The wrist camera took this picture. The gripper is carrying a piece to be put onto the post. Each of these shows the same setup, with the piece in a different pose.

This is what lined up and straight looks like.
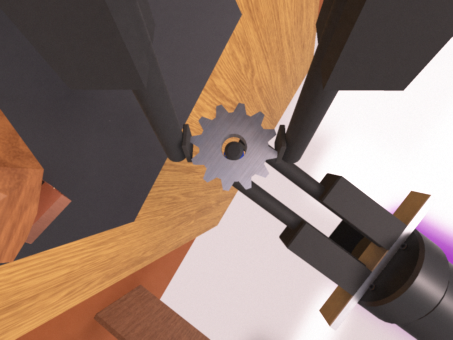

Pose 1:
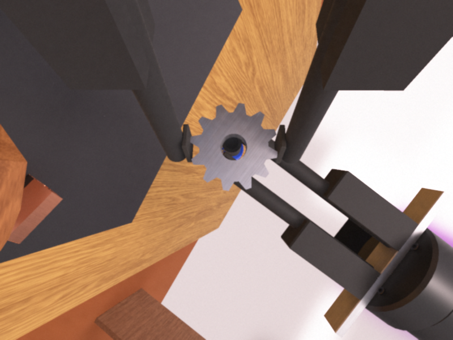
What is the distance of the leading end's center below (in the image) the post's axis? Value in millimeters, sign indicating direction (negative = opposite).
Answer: 3.9
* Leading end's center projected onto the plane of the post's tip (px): [233, 149]

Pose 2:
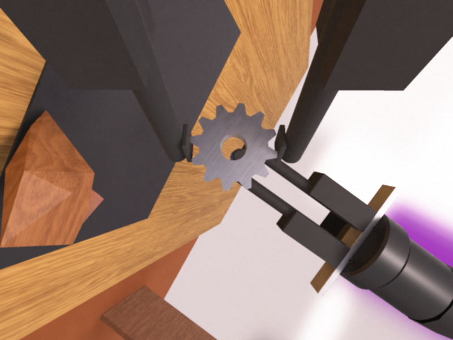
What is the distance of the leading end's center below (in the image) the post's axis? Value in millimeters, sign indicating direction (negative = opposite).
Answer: -1.2
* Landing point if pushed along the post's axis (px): [233, 154]

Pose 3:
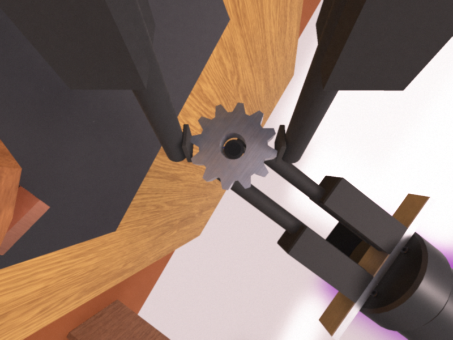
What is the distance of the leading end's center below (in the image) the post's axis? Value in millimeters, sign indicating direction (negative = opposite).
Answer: 0.7
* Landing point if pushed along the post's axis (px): [234, 150]

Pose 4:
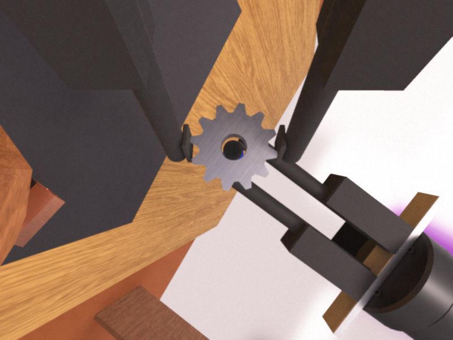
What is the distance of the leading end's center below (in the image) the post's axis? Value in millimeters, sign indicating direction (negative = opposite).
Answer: 0.0
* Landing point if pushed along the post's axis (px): [233, 149]

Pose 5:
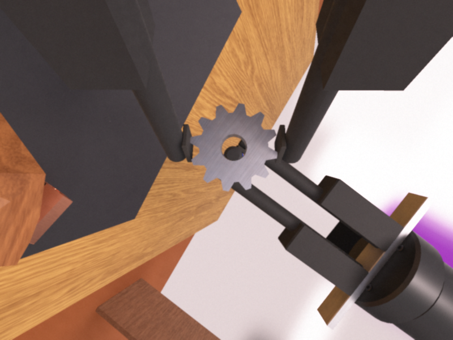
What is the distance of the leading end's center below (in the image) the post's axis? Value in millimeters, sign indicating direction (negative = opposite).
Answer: -3.1
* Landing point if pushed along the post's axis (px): [233, 149]

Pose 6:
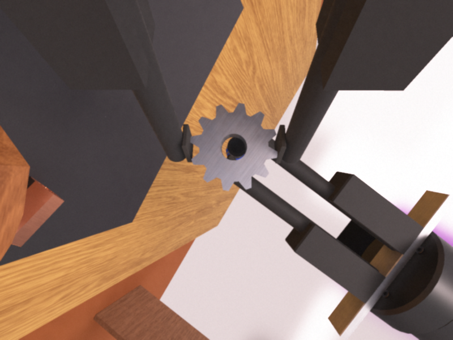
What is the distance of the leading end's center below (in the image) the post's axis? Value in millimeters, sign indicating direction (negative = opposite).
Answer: 1.6
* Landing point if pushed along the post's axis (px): [233, 149]
